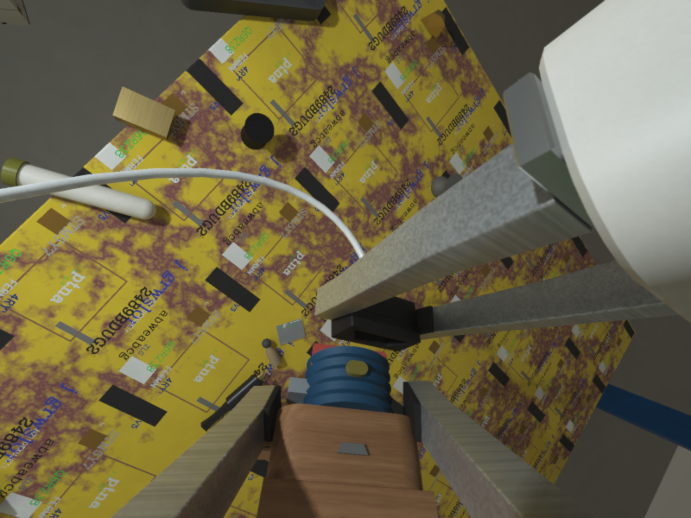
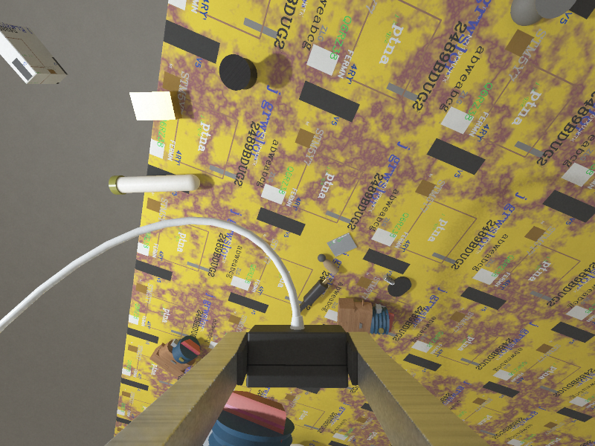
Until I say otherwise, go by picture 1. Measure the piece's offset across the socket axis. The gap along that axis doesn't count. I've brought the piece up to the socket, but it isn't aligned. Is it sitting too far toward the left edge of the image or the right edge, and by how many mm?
The left edge, 15.0 mm
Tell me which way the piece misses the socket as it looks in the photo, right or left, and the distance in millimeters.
Left, 15.0 millimeters
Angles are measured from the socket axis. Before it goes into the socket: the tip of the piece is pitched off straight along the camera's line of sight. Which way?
Away from the lens
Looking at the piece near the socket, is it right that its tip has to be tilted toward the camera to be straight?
Yes
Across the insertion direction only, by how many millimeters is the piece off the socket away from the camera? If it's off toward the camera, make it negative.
-10.9 mm
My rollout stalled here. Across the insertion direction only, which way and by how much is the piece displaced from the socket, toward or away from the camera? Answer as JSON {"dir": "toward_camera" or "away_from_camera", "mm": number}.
{"dir": "toward_camera", "mm": 10.9}
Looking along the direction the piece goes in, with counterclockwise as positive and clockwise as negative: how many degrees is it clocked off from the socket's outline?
24°
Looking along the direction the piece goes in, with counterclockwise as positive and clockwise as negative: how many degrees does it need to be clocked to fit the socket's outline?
-24°
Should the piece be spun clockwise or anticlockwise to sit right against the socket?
clockwise
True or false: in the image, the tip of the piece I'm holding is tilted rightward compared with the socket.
True
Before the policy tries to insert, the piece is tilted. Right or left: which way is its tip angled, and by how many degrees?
Right, 2 degrees
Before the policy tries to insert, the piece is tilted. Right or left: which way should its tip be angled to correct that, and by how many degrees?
Left, 2 degrees
